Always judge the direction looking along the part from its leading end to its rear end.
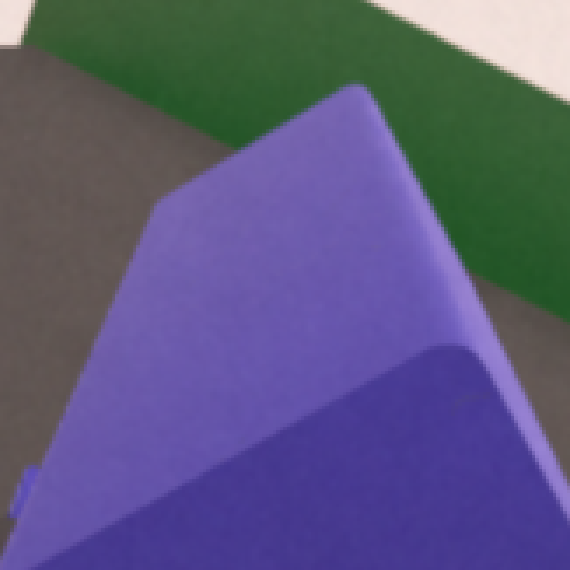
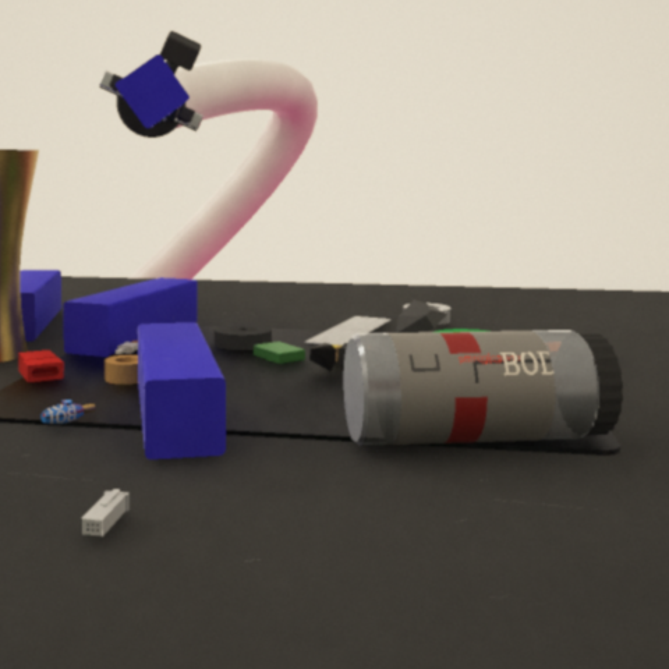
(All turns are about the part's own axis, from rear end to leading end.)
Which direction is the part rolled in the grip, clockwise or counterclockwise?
Clockwise
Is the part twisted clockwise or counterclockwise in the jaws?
Clockwise
